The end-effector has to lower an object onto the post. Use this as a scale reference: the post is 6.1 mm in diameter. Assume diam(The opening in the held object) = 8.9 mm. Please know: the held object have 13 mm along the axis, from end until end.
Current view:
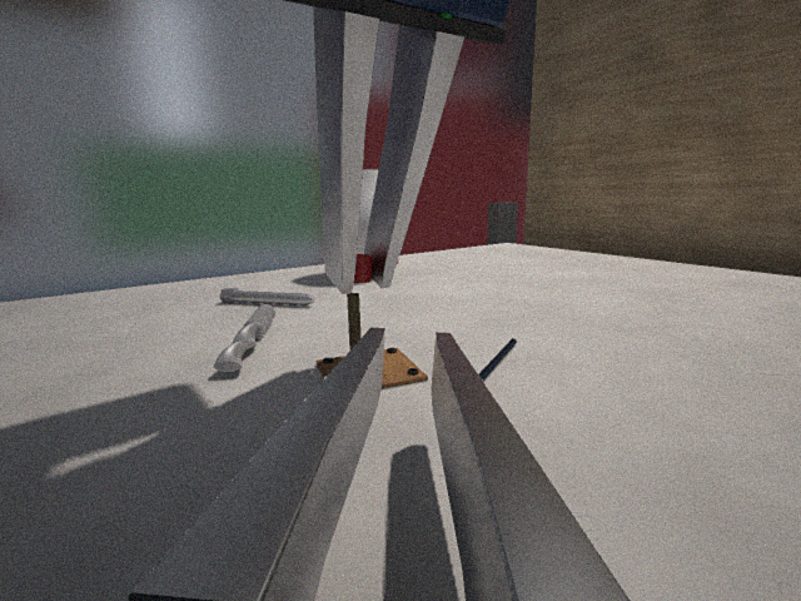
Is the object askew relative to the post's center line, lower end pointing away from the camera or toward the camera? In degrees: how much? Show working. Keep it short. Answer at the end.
If it were straight, the object would be seen about 78° from end-on
It's seen about 81° from end-on
Its top leans 81 - 78 = 3° away from the camera, so its lower end points toward the camera
Answer: toward, 3 degrees
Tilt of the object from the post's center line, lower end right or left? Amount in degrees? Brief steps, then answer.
Lower end at (355, 280)
10 mm back along its center line: (356, 260)
If it were straight, that would be at (354, 260)
The difference has a component of 2.4 px right
At about 2.02 px/mm, that's 2.4 / 2.02 = 1.2 mm
Its top leans asin(1.2 / 10) = 7° that way, so its lower end points left
Answer: left, 7 degrees
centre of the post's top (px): (353, 294)
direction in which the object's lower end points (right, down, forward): [-0.09, 0.98, 0.19]
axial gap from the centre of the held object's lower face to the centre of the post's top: 5.2 mm
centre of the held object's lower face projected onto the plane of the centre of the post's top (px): (355, 290)
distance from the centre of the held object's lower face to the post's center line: 7.8 mm
